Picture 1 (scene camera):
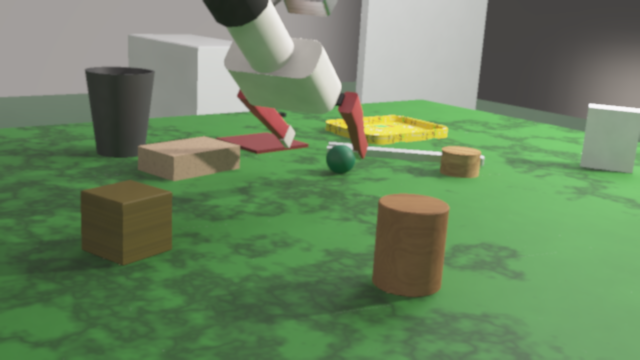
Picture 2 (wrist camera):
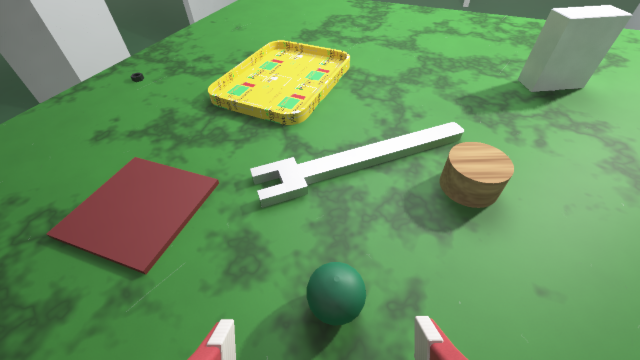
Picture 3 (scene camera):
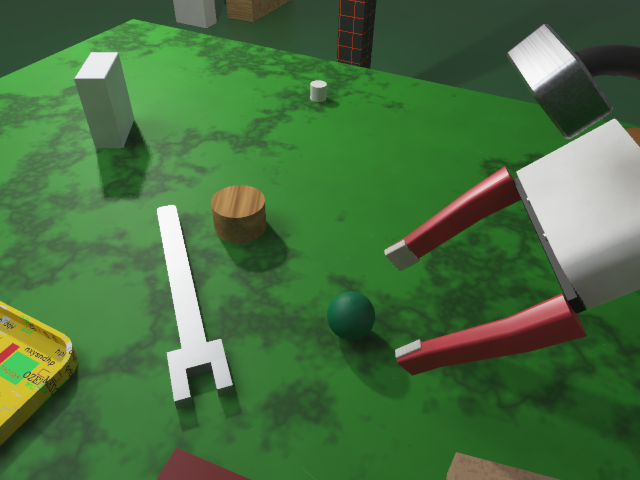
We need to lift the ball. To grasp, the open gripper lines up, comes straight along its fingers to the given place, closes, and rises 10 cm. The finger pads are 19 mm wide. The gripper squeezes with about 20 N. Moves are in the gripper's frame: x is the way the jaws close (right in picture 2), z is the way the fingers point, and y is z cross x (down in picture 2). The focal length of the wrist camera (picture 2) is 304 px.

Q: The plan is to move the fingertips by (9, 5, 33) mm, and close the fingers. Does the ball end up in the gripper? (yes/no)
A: yes

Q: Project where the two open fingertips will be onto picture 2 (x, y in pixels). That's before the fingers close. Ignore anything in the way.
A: (266, 312) and (411, 310)

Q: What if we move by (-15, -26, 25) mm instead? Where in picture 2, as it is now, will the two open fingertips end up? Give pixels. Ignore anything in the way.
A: (218, 267) and (373, 265)

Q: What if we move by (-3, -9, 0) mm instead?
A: (228, 323) and (408, 320)

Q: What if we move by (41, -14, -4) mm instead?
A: (319, 315) and (505, 312)

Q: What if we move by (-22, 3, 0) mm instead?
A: (189, 347) and (367, 344)

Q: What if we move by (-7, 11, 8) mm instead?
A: (226, 351) and (394, 349)
